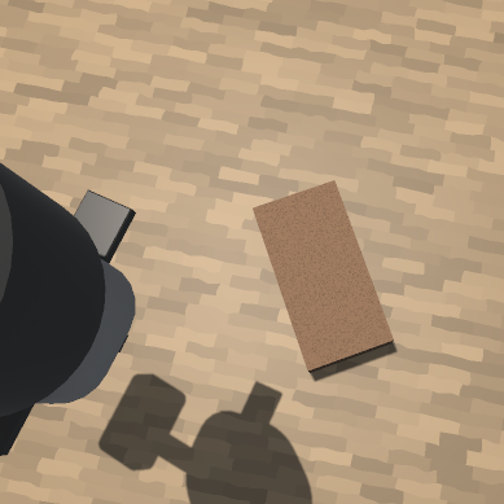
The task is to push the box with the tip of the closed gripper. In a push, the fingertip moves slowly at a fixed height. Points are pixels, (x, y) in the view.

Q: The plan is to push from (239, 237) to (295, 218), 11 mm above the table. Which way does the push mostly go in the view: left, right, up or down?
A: right

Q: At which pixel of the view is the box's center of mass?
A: (322, 276)

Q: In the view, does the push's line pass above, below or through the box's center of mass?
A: Above it

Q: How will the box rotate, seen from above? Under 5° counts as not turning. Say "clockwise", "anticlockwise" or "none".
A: clockwise
